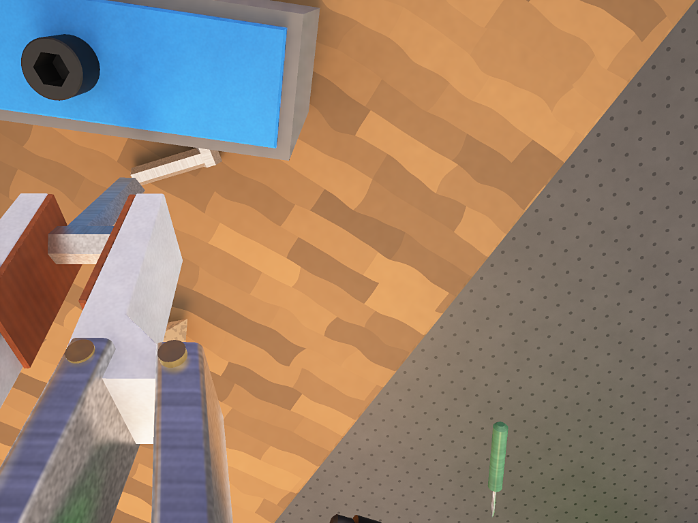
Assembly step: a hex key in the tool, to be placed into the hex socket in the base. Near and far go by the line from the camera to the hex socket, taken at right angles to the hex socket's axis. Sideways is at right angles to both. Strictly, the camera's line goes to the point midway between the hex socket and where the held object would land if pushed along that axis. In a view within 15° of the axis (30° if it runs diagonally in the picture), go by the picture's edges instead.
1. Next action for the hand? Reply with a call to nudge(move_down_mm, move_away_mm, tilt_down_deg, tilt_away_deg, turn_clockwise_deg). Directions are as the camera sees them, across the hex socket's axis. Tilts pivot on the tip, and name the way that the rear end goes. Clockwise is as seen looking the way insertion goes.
nudge(-36.1, 0.0, -2, -1, 8)
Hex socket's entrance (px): (51, 69)
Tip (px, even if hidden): (130, 189)
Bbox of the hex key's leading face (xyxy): [117, 178, 143, 200]
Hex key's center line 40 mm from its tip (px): (68, 252)
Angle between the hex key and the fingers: 16 degrees
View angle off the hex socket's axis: 28 degrees
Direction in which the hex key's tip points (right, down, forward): [0.00, -0.46, 0.89]
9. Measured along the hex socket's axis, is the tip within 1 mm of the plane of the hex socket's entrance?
Yes
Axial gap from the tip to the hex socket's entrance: 0 mm
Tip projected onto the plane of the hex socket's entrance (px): (130, 189)
